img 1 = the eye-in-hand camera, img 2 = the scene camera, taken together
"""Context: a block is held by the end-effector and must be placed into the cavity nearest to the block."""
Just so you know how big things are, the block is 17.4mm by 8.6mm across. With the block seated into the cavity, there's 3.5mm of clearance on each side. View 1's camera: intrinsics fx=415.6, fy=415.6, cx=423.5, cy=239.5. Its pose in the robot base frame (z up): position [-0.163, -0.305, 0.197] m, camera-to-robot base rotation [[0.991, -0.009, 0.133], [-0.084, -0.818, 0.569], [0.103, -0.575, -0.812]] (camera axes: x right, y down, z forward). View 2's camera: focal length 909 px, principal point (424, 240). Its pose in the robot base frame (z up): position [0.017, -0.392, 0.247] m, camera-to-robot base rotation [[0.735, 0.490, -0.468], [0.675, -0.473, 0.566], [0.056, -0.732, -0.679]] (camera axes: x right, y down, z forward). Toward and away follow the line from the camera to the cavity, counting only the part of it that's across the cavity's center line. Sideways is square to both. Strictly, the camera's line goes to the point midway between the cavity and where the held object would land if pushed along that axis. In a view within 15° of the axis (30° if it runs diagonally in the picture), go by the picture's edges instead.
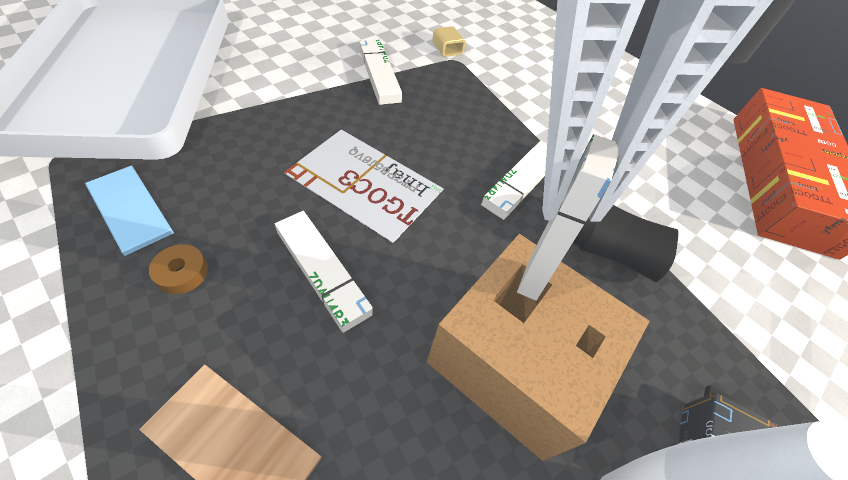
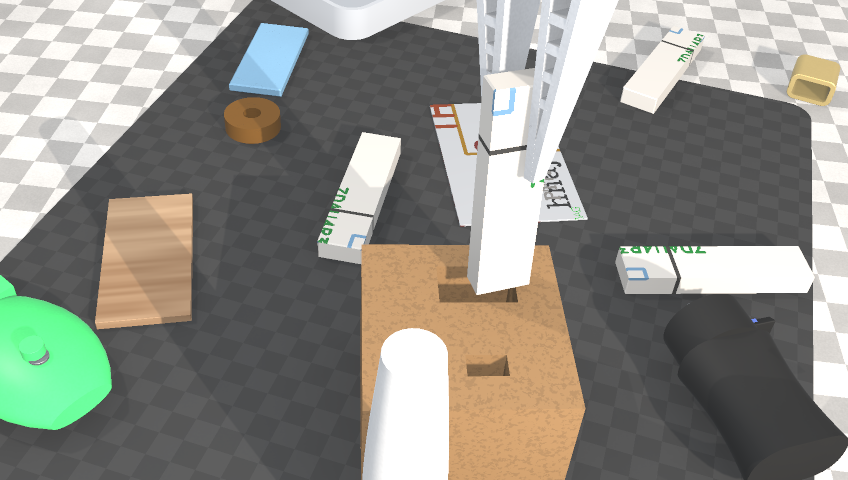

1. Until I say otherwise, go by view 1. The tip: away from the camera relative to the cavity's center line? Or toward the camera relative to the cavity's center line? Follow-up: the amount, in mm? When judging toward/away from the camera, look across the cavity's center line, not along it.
away, 7 mm
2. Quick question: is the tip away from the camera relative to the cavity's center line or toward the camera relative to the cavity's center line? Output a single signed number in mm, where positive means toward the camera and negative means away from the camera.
-7
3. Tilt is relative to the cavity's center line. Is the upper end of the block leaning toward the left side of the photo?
Yes
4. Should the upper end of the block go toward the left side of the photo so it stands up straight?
No
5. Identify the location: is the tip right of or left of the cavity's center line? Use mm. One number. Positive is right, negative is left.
1
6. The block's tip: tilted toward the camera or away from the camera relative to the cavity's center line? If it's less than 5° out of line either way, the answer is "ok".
ok
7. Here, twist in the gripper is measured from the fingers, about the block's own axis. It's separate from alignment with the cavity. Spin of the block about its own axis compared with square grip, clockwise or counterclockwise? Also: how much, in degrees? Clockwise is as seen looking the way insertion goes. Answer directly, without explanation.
clockwise, 23.9°
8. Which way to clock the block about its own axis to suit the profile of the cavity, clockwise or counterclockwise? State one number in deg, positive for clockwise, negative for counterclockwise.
14.5
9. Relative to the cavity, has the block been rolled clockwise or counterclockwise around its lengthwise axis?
counterclockwise
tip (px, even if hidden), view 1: (532, 281)
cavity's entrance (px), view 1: (523, 292)
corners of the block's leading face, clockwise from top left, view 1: (528, 263), (545, 269), (535, 299), (517, 292)
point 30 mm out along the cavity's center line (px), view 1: (547, 253)
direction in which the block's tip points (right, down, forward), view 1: [-0.06, 0.57, 0.82]
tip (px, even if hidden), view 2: (497, 281)
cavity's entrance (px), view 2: (476, 284)
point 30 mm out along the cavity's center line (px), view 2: (486, 212)
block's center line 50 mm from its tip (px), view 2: (512, 151)
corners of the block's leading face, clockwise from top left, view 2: (468, 278), (517, 268), (526, 284), (477, 294)
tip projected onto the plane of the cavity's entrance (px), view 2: (497, 284)
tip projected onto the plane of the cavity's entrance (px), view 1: (531, 282)
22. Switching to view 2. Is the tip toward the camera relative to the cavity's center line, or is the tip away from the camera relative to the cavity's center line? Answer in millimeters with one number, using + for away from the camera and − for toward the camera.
1
